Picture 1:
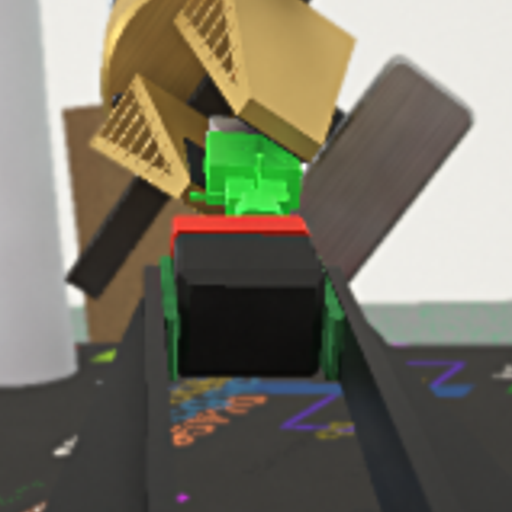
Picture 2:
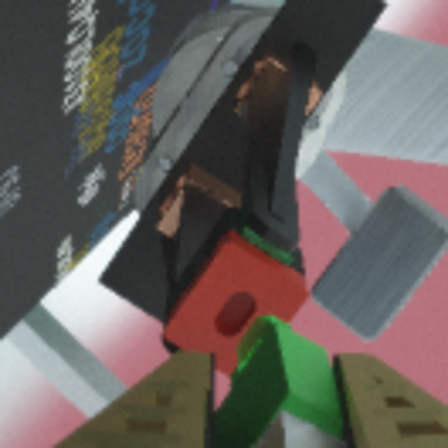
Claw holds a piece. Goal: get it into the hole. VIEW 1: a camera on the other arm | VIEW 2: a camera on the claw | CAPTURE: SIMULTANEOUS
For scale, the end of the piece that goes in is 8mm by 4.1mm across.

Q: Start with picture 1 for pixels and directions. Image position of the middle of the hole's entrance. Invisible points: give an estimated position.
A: (236, 266)
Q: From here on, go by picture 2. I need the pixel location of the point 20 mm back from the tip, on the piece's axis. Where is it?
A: (267, 397)
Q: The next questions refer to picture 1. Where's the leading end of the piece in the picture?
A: (260, 221)
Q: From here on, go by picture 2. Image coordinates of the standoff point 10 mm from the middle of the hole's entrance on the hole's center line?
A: (234, 338)
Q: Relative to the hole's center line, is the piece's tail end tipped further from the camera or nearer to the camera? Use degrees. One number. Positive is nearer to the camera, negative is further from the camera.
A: 0.8
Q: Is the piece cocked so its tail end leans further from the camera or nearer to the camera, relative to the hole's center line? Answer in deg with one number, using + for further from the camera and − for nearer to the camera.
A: -0.8
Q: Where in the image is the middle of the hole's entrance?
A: (235, 314)
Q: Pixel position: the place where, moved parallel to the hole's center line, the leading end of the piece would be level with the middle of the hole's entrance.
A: (256, 288)
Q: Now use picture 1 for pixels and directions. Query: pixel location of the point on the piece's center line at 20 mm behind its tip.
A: (253, 182)
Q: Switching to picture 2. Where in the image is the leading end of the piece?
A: (257, 337)
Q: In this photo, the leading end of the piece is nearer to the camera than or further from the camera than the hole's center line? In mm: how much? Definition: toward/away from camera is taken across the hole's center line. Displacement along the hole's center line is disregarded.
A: nearer, 4.7 mm
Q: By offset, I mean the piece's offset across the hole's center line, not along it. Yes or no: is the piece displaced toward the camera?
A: Yes
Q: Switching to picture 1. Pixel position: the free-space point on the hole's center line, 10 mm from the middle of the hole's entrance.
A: (231, 243)
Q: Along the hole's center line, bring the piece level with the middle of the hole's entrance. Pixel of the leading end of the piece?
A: (273, 264)
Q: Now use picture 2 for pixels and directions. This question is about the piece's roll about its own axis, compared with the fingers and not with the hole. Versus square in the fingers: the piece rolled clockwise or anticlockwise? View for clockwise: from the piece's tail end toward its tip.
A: clockwise
